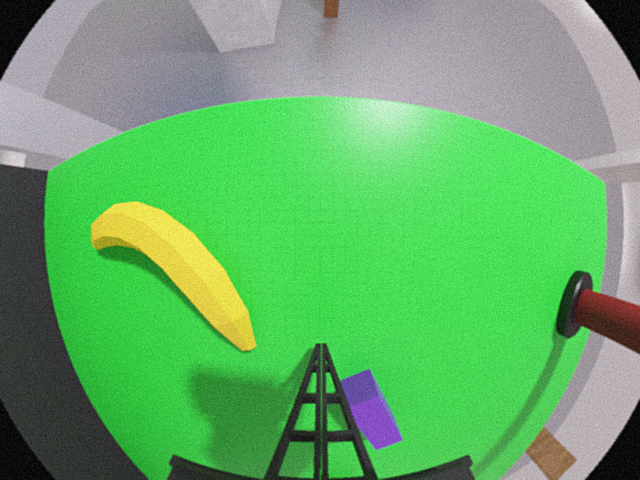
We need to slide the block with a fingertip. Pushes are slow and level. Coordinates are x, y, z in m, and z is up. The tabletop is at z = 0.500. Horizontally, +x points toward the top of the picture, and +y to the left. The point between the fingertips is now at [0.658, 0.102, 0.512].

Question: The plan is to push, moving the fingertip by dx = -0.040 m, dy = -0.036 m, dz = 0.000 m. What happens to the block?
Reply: It slides, and turns clockwise by about 10° (seen from above).
